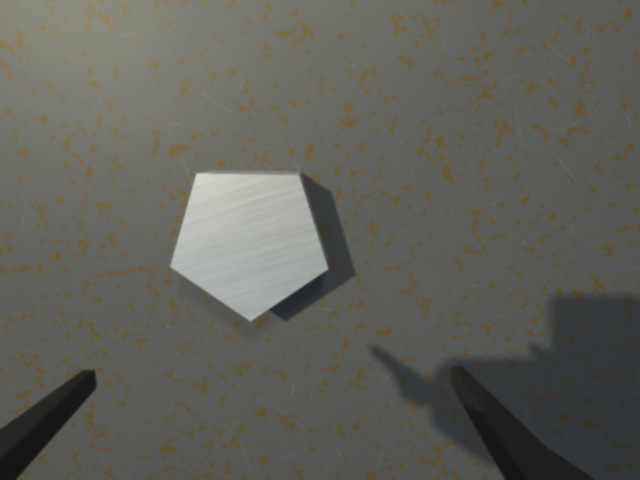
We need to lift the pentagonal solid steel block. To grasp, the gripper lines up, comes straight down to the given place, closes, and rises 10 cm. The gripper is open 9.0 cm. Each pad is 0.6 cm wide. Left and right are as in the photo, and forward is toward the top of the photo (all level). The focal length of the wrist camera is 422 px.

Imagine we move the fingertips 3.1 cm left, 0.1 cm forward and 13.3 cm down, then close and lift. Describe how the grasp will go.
A finger hits the pentagonal solid steel block on the way in.
